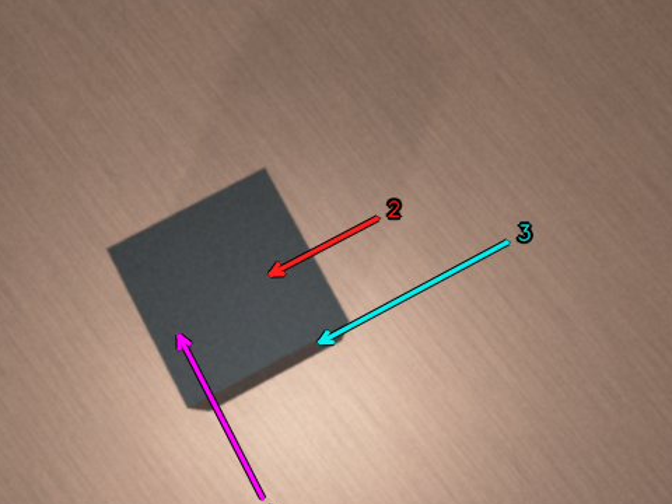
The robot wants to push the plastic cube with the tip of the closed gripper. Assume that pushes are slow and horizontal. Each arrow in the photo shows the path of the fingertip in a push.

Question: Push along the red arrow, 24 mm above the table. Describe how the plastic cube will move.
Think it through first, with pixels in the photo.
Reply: The push goes from (377, 218) to (270, 274).
In the photo, it goes mostly left.
The center of mass is at (235, 299). Projected to the push's height, it's at (232, 295).
The push's line passes through the center of mass.
Pushing left, through the center of mass, slides it with almost no turn.
Answer: It slides along with almost no turn.
